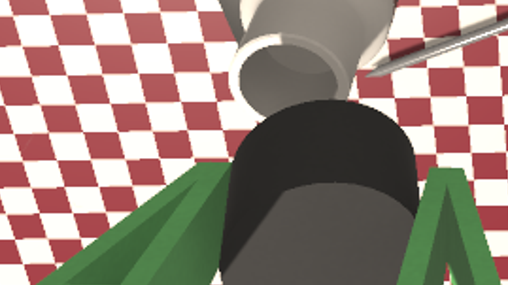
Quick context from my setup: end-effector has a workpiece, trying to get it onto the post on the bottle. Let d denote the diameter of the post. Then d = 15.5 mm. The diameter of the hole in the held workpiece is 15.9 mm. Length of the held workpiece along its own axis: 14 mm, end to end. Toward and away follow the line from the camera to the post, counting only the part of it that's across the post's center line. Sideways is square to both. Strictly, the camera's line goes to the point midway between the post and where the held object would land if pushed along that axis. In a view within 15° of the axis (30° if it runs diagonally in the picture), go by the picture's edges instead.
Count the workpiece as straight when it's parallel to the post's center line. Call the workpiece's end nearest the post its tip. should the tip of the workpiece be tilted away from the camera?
no
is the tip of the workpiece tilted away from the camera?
yes
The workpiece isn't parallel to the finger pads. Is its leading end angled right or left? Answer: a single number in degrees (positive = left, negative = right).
12
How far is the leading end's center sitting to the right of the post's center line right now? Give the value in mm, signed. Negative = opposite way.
7.5
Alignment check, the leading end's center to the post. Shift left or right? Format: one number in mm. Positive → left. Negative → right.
7.5
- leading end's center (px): (324, 171)
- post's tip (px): (288, 85)
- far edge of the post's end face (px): (273, 129)
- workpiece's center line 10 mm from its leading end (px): (324, 235)
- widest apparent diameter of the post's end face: 123 px
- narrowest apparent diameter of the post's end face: 96 px
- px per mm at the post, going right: 8.0
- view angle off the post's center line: 40 deg
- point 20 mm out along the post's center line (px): (243, 199)
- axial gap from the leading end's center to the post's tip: 14.5 mm
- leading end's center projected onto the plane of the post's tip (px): (349, 91)
